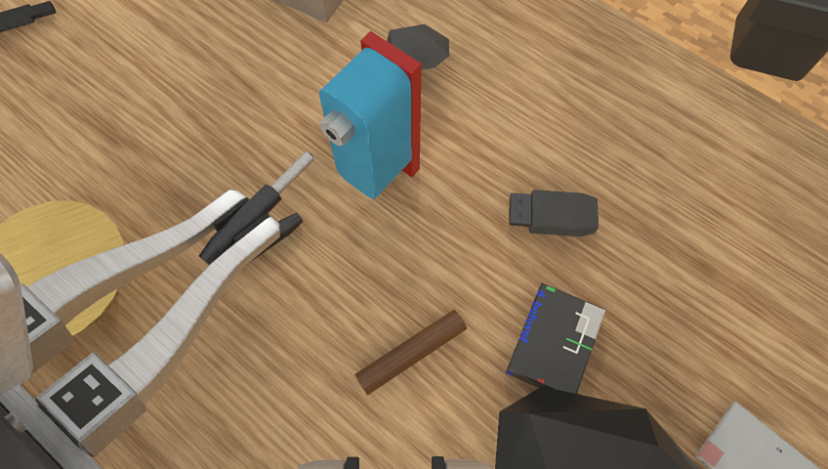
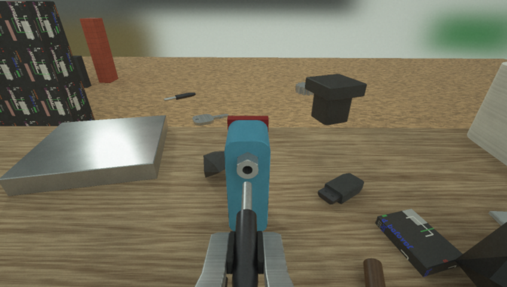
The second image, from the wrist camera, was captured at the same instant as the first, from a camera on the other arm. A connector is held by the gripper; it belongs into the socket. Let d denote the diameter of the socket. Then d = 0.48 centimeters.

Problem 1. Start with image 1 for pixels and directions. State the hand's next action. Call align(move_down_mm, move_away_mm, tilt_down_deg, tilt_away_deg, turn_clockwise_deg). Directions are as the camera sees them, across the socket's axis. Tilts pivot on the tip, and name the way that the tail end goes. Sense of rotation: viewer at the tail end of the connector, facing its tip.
align(0.0, 0.0, 0, 0, 0)
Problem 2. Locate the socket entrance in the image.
(331, 134)
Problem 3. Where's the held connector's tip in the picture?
(310, 155)
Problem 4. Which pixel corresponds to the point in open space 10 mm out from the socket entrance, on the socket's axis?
(311, 154)
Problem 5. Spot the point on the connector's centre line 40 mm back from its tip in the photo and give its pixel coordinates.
(225, 240)
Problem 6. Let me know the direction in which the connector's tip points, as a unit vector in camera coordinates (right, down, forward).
[0.63, -0.71, 0.31]
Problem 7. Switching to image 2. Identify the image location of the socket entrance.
(247, 170)
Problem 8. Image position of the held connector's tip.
(247, 184)
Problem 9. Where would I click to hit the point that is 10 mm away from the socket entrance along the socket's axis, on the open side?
(247, 183)
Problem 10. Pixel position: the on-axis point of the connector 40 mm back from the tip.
(245, 275)
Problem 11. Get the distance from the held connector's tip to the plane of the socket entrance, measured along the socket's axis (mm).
10.4 mm
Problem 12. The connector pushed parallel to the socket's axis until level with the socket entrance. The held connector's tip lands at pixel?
(247, 170)
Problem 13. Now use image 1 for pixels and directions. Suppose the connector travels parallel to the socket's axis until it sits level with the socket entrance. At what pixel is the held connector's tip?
(331, 134)
